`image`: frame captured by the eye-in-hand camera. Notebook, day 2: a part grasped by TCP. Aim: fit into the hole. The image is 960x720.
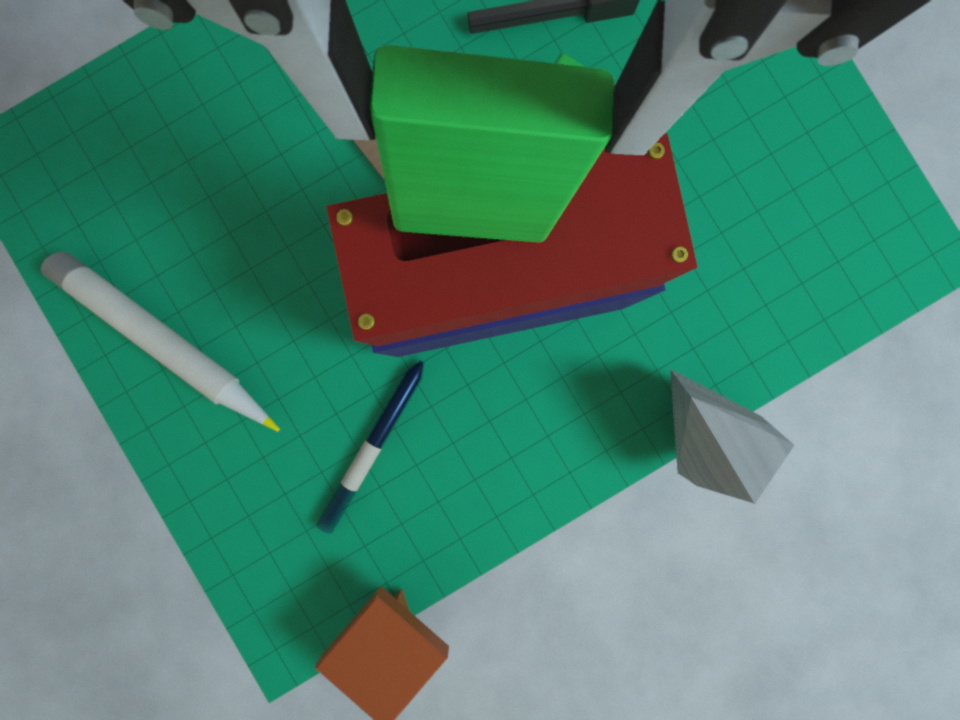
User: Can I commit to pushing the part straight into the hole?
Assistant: Not yet. Tilt the part's back end 6° to the left and 4° nearer to the camera, pivoting on its lower end. Turn it 15° anticlockwise, as seen from its back end. Shift the part 2.0 mm to the left and 0.9 mm nearer to the camera. Then push it straight in.
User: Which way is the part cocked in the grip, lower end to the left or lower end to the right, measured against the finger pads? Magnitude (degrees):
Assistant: 5° left
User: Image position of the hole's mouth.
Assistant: (466, 220)
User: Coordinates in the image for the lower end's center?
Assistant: (472, 213)
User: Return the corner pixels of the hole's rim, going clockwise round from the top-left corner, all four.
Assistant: (384, 209), (537, 177), (549, 230), (395, 263)
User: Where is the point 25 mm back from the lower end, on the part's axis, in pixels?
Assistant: (478, 178)
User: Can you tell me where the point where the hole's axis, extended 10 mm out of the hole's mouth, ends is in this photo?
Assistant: (465, 211)
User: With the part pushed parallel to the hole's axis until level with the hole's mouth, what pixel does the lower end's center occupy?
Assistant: (472, 217)
